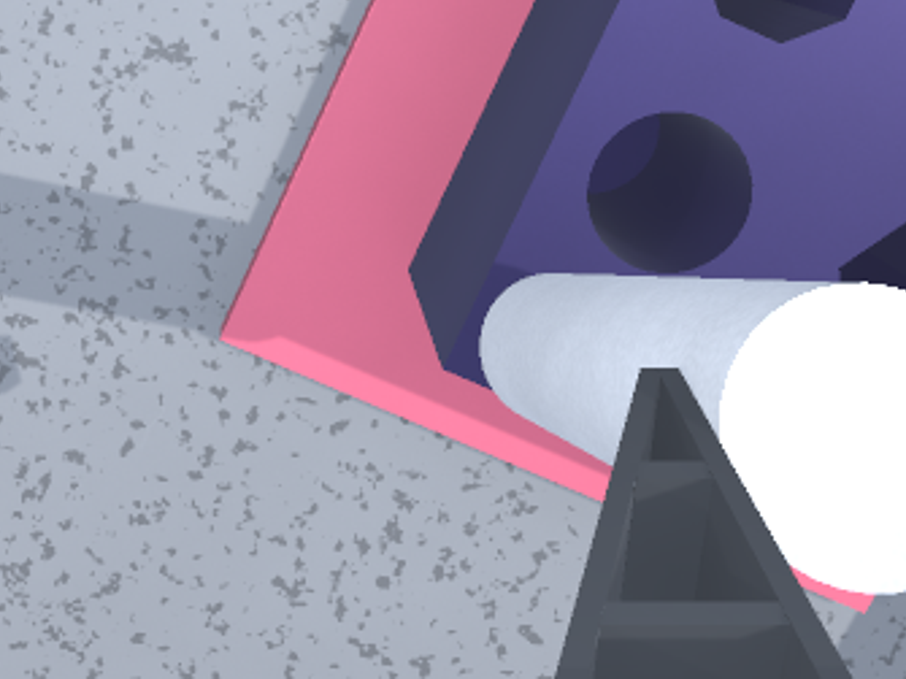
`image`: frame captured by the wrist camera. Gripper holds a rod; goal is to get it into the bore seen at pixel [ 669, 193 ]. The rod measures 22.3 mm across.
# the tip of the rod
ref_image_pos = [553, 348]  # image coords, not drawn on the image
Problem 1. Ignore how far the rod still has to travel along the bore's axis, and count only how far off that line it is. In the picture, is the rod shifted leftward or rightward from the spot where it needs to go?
It's shifted leftward.

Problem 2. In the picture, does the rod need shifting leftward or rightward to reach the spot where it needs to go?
It needs shifting rightward.

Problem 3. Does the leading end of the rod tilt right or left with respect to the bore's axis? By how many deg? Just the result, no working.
Left, 0.6°

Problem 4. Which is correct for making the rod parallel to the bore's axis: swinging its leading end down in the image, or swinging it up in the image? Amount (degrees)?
Up, 17.2°

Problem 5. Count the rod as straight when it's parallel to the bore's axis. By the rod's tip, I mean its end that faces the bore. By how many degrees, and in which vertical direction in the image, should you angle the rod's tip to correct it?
17.2° up

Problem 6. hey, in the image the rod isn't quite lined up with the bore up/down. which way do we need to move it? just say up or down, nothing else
up

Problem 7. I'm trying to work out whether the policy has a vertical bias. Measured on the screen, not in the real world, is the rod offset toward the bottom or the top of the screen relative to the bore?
Bottom
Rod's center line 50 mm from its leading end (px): [649, 374]
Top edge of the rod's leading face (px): [550, 273]
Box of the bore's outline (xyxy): [587, 111, 752, 273]
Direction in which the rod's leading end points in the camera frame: [-0.02, 0.17, 0.99]
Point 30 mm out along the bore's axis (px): [734, 248]
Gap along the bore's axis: 13 mm
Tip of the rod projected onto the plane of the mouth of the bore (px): [536, 319]
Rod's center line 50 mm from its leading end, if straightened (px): [645, 506]
